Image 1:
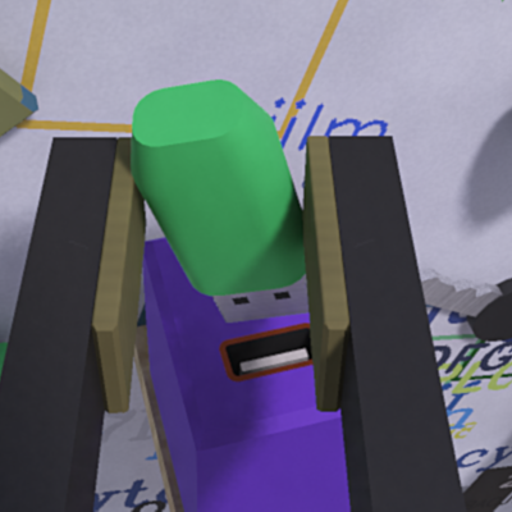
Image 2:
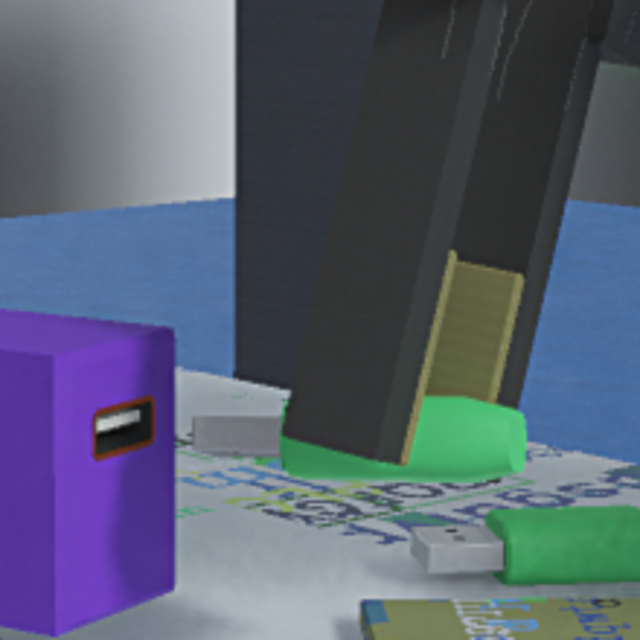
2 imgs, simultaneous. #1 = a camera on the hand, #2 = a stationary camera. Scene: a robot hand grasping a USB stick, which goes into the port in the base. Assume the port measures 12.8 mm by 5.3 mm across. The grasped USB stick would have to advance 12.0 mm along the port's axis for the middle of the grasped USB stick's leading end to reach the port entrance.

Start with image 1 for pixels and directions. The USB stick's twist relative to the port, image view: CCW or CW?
CW
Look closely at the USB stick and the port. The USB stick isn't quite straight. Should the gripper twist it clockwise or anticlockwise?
anticlockwise
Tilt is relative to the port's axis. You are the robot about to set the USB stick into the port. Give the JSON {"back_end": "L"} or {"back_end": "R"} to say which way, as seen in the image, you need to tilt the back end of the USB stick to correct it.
{"back_end": "R"}
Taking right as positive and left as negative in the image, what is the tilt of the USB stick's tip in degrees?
14°
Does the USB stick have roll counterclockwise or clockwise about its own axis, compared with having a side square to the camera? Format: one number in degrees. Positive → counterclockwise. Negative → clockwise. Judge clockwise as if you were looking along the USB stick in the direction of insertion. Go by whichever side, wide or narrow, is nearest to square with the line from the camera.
-19
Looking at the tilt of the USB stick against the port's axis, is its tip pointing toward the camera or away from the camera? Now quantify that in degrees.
away, 9°
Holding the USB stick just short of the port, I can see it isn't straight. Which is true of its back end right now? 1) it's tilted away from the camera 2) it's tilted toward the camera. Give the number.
2
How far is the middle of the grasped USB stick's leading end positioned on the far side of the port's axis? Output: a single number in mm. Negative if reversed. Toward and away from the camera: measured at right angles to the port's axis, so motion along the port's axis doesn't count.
-0.3
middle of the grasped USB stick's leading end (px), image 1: x=270, y=303
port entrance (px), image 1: x=272, y=351
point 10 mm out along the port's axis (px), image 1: x=276, y=310
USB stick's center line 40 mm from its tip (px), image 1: x=188, y=116
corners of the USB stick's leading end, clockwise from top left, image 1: x=225, y=293, x=313, y=282, x=316, y=313, x=225, y=324
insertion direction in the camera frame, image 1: [-0.03, 0.68, 0.73]
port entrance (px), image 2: x=124, y=427
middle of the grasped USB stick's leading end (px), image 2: x=205, y=437
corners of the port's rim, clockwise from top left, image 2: x=95, y=415, x=151, y=400, x=151, y=439, x=95, y=456
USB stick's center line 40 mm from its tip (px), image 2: x=512, y=441
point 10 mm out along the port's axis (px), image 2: x=187, y=436
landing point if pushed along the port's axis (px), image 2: x=128, y=426
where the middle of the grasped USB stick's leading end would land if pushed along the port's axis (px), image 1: x=265, y=353
